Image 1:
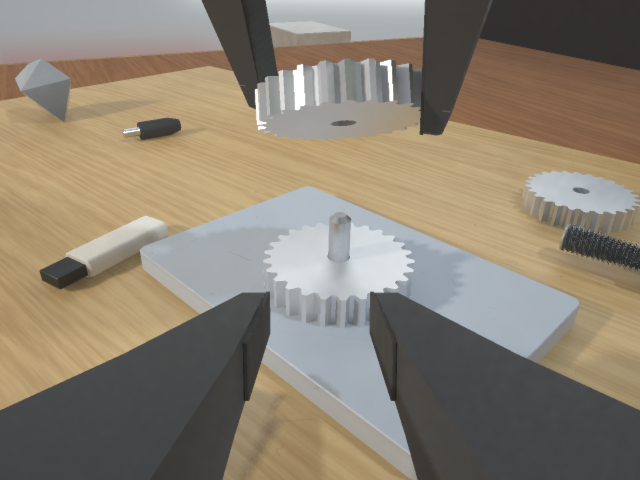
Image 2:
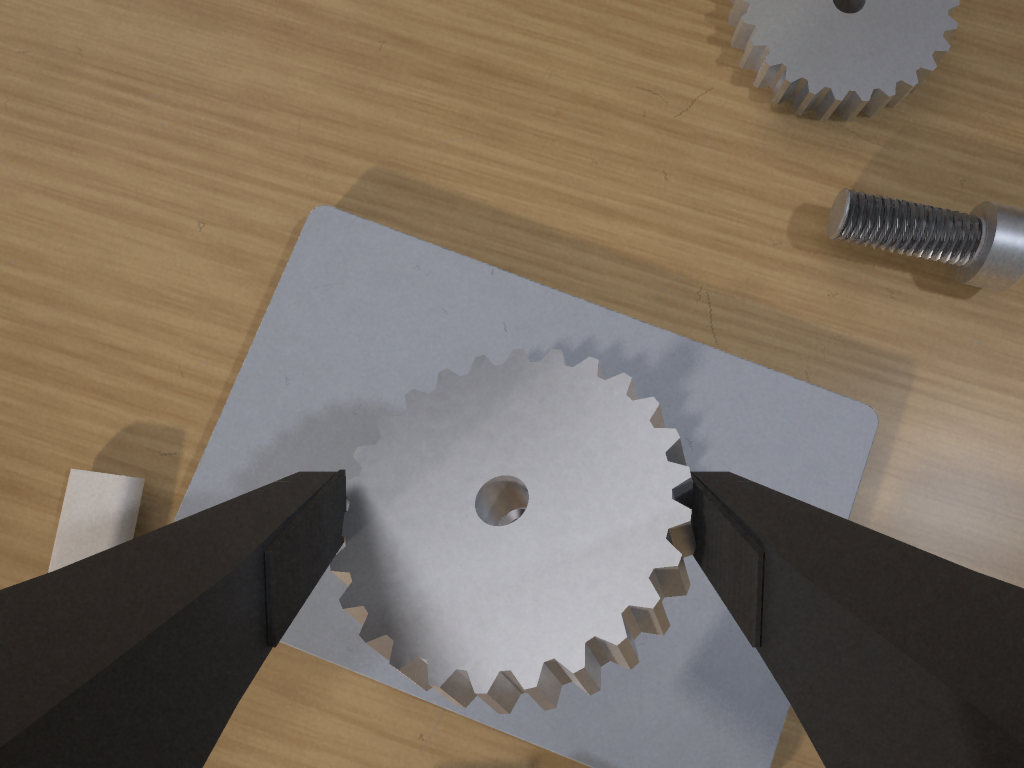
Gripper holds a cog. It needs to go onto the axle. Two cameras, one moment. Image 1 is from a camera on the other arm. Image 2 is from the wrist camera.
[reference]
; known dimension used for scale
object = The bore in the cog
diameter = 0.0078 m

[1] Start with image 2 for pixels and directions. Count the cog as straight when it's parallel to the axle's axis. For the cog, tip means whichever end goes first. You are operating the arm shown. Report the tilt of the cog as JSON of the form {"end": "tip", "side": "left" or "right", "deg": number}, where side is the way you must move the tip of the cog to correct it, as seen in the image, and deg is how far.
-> {"end": "tip", "side": "left", "deg": 15}
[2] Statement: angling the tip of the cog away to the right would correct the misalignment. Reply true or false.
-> false
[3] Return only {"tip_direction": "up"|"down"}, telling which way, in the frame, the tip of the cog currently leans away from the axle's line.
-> {"tip_direction": "down"}
